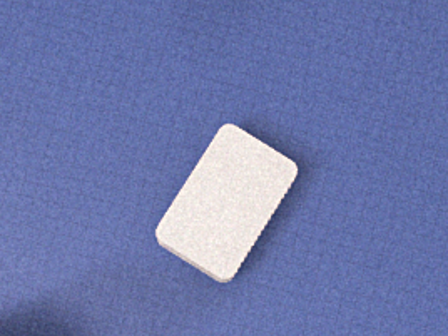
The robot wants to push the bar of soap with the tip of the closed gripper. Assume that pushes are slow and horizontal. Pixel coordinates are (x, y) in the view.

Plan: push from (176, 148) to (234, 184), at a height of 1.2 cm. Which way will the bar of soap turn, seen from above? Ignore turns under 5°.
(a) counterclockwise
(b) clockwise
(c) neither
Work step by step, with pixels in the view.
In the view, it goes mostly right.
The center of mass is at (226, 203).
The push's line passes above the center of mass.
Pushing right, above the center of mass, turns it clockwise.
Answer: b
